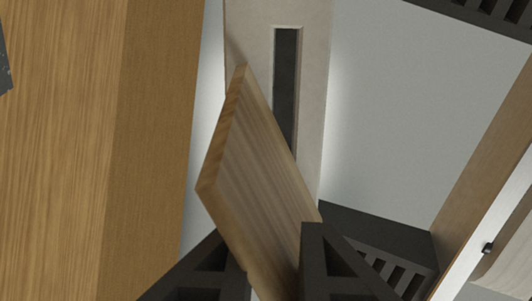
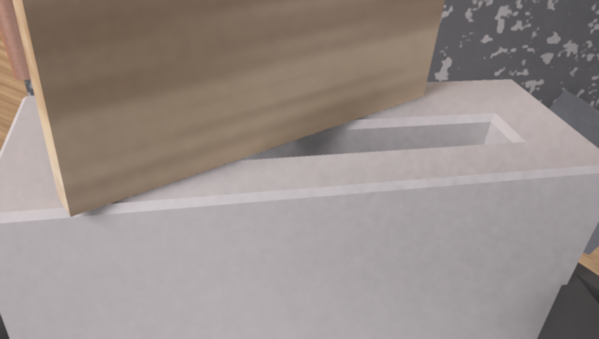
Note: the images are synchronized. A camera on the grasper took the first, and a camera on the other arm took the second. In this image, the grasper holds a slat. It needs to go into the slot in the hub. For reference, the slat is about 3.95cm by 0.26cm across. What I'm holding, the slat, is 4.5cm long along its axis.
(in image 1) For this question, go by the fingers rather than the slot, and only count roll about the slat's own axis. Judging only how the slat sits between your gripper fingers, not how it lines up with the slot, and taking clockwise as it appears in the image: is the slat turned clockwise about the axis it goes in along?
No

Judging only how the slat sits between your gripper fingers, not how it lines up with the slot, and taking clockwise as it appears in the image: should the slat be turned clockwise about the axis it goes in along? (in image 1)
Yes

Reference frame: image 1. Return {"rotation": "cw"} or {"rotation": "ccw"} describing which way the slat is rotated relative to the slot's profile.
{"rotation": "ccw"}

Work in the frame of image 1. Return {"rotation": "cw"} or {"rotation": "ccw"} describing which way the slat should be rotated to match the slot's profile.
{"rotation": "cw"}

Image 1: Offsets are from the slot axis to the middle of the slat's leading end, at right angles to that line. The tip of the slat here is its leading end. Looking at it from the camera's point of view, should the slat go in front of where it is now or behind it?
front

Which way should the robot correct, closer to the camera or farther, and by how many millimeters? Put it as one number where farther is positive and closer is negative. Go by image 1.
-3.9 mm
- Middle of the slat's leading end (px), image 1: (282, 147)
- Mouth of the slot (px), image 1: (282, 130)
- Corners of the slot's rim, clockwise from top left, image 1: (273, 28), (299, 29), (290, 214), (268, 214)
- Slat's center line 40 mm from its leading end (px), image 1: (278, 283)
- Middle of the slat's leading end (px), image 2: (276, 138)
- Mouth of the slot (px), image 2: (315, 137)
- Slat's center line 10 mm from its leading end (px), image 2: (282, 38)
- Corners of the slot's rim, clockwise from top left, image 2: (91, 137), (492, 116), (516, 138), (86, 165)
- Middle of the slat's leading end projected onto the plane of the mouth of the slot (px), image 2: (276, 140)
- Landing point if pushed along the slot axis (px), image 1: (282, 147)

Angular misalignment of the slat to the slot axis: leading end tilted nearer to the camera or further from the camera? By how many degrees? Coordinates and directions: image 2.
0 deg
